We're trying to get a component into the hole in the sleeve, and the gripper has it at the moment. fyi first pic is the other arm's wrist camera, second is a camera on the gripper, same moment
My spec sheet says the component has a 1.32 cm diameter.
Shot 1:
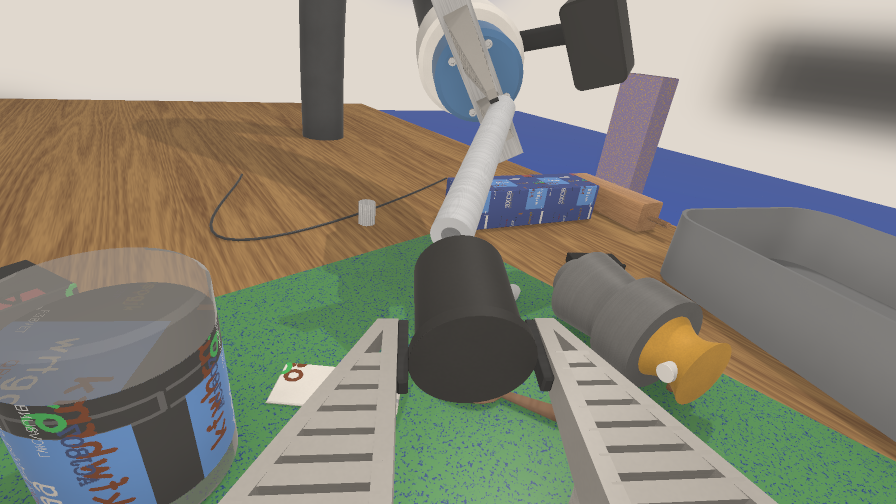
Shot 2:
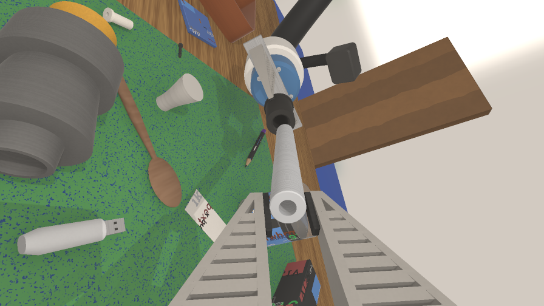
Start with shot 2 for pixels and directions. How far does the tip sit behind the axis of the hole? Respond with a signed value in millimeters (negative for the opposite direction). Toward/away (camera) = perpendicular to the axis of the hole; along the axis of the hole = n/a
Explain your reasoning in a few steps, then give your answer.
Shot 2: tip at (284, 132), hole at (280, 122)
Shot 1: tip at (451, 236), hole at (459, 273)
Let g be the gap along the axis, d the offset away from shot 2's camera, and s the offset to the right in shot 2
s ≈ 2.2 mm
In shot 2 it looks 7.8 mm out along the axis: 0.48 g + 0.88 d - 0.01 s = 7.8
In shot 1 it looks 11.4 mm out along the axis: 0.62 g - 0.07 d + 0.78 s = 11.4
Solving: g = 15.7 mm, d = 0.3 mm
Answer: 0.3
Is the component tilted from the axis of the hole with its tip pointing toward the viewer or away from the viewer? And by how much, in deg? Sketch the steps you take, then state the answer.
If it were straight, the component would be seen about 31° from end-on
It's seen about 13° from end-on
Its back end leans 31 - 13 = 18° toward the viewer, so its tip points away from the viewer
Answer: 18° away
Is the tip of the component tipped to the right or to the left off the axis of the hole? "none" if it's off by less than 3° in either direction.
none
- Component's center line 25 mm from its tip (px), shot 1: (467, 195)
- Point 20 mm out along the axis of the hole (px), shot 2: (282, 135)
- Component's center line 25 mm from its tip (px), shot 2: (285, 140)
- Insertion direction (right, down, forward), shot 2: [-0.03, -0.58, 0.82]
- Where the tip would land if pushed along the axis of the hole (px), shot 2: (283, 123)
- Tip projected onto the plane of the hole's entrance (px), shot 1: (455, 267)
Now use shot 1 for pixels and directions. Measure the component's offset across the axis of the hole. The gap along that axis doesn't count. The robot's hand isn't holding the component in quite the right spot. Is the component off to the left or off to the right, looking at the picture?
It's off to the left.
